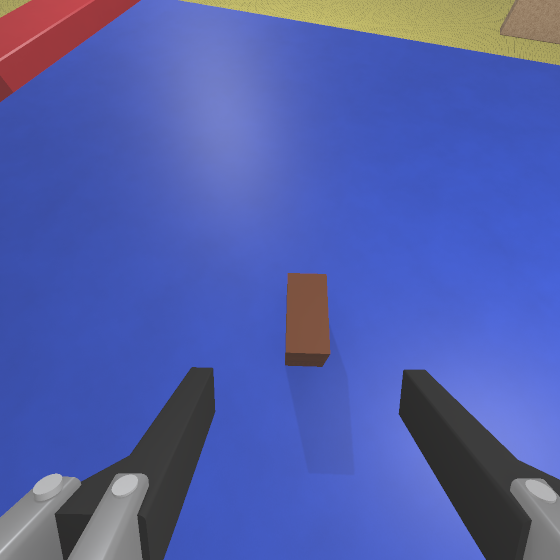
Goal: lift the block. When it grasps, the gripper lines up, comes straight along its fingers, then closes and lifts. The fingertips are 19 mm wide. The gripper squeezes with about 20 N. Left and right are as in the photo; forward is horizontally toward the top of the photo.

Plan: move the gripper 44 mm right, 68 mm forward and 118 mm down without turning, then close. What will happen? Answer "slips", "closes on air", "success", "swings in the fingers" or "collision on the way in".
collision on the way in
